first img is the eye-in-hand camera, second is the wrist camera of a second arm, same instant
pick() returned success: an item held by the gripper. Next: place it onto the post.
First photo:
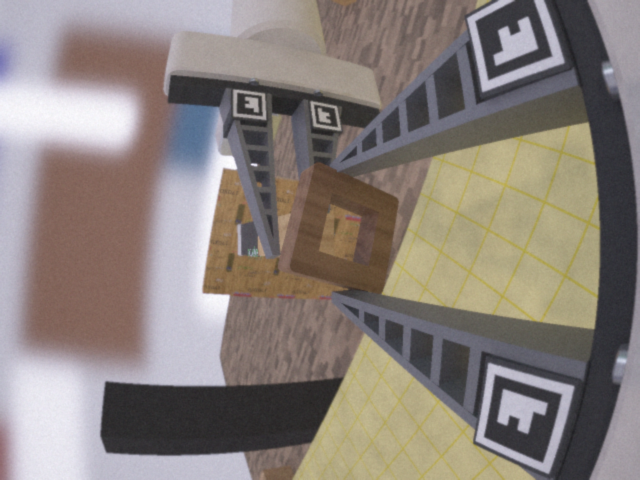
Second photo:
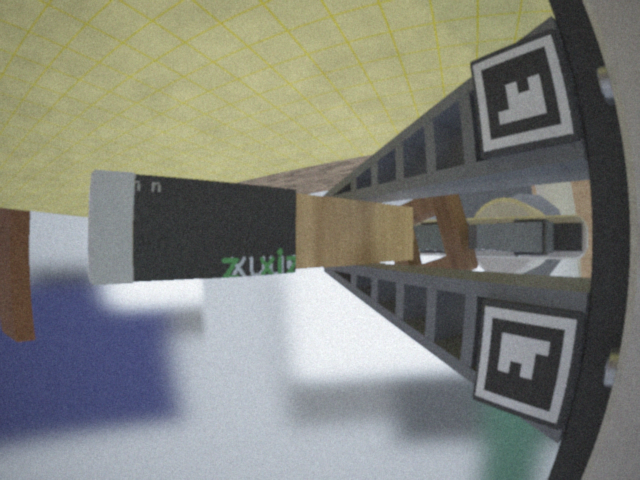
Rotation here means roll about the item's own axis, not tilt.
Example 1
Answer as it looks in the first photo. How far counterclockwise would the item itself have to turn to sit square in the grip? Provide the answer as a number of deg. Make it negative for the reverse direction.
17
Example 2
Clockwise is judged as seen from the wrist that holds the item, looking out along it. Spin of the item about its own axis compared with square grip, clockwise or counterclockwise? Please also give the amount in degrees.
17 deg clockwise
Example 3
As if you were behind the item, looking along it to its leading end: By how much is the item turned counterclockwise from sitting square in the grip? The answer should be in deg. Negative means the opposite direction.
-17
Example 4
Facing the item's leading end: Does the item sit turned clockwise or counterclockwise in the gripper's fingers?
counterclockwise
